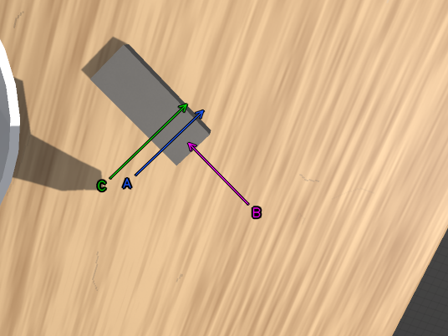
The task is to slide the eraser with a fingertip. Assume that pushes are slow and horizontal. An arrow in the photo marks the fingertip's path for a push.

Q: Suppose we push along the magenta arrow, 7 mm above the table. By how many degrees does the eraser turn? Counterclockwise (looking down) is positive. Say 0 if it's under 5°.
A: 0
